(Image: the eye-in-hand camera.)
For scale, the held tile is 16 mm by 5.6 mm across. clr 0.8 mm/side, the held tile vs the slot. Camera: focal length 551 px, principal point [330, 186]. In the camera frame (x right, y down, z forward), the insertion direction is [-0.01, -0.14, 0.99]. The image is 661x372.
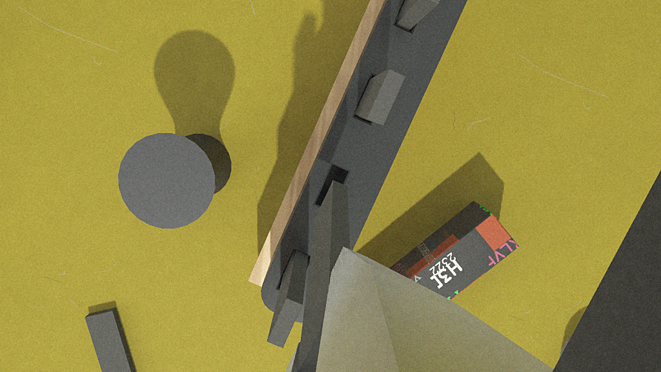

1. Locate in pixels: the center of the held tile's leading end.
[331, 202]
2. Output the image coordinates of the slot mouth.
[331, 187]
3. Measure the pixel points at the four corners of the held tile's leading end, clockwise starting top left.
[333, 179], [347, 186], [329, 224], [314, 218]
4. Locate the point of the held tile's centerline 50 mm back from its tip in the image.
[328, 263]
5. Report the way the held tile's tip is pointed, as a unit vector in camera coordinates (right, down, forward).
[0.02, -0.31, 0.95]
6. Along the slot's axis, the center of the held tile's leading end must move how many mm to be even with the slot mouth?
Hard to tell from nearly end-on: roughly 15 to 38 mm. A side view would help.
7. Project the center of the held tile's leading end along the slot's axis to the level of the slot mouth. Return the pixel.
[330, 191]
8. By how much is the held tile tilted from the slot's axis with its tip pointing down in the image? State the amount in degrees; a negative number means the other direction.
-10
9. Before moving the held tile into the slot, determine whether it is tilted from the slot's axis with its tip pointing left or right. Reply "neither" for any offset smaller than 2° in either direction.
neither
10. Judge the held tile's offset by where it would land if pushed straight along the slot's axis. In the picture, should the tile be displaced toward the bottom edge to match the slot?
No
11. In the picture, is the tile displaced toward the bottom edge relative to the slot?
Yes
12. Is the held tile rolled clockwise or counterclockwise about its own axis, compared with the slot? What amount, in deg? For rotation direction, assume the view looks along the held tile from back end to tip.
0°
